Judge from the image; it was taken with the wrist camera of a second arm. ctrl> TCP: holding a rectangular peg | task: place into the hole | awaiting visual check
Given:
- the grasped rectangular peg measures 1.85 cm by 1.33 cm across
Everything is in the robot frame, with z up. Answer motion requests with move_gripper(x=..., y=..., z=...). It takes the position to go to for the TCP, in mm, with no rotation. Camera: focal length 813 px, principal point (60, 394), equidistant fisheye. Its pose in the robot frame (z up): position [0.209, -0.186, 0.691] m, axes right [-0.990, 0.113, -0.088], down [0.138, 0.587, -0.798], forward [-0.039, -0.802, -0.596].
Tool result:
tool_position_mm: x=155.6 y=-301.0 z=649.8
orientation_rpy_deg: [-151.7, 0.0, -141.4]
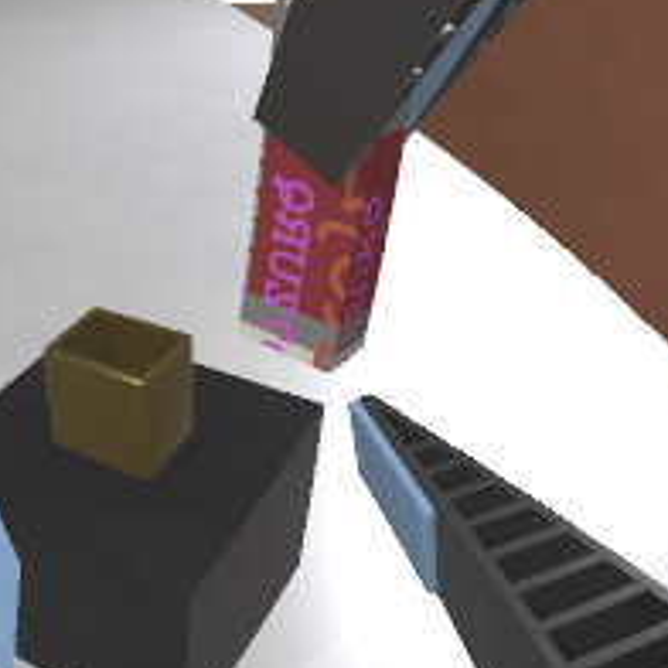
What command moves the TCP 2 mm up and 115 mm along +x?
move_gripper(x=270.6, y=-301.0, z=651.8)
